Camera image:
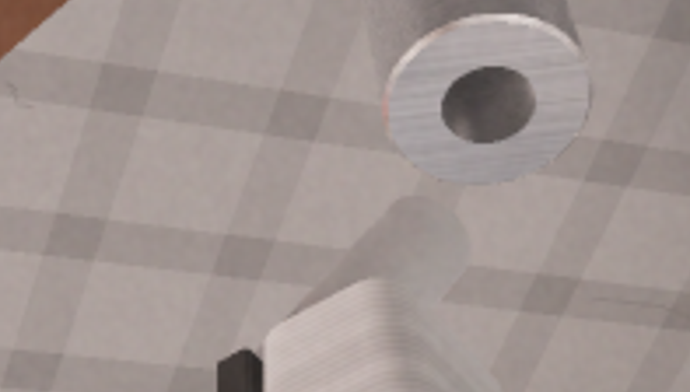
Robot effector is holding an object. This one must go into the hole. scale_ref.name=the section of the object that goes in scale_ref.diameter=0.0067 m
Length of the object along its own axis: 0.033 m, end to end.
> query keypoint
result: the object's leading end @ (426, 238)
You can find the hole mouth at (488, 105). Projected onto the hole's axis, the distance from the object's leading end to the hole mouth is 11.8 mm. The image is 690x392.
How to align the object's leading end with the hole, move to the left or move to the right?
Right
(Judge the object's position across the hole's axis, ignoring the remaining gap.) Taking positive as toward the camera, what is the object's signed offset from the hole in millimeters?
-0.8 mm
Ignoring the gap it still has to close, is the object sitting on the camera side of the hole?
No
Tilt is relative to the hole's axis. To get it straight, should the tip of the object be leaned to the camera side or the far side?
Lean it 13° to the camera side.
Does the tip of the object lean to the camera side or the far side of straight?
It leans to the far side, by 13°.
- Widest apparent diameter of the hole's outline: 97 px
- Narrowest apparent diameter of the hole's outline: 76 px
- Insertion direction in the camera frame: [-0.04, -0.59, 0.81]
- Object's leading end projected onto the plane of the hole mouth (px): (406, 133)
